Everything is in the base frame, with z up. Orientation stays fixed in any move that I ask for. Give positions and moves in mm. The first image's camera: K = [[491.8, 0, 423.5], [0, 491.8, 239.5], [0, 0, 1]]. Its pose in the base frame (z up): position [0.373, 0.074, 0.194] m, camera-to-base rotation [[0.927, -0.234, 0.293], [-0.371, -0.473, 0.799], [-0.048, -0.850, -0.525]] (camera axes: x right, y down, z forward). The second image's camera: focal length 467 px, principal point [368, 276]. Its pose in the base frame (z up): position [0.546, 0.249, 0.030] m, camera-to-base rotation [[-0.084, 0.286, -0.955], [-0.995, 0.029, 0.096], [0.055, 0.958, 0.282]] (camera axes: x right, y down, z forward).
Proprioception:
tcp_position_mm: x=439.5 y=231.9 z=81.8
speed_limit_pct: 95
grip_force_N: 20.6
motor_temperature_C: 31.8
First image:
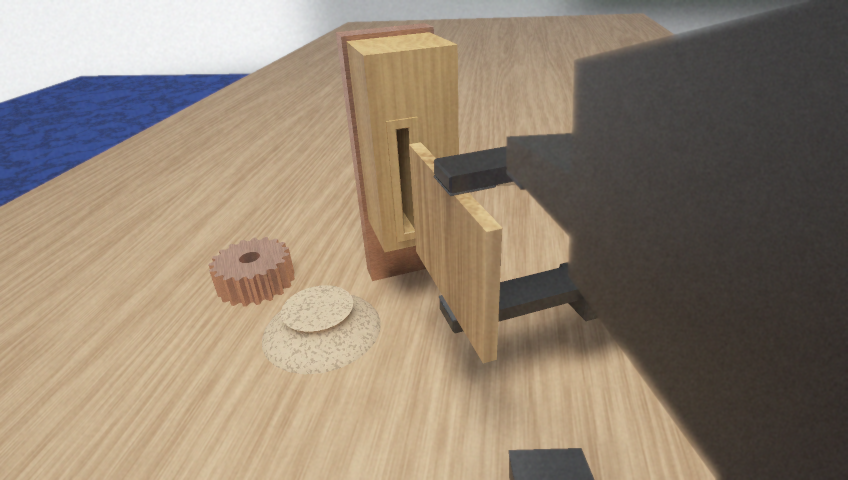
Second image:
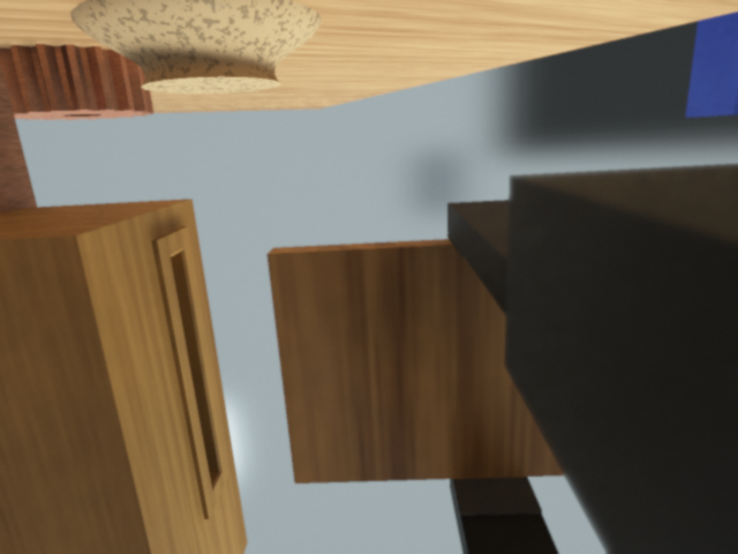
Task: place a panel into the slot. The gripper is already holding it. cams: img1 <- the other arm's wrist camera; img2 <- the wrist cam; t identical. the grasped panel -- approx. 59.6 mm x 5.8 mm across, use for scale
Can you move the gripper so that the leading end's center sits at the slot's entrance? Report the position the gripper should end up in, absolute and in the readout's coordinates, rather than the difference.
x=441.0 y=252.5 z=81.8
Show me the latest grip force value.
20.6 N
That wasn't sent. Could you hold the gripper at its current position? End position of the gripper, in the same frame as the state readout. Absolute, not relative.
x=439.5 y=231.9 z=81.8
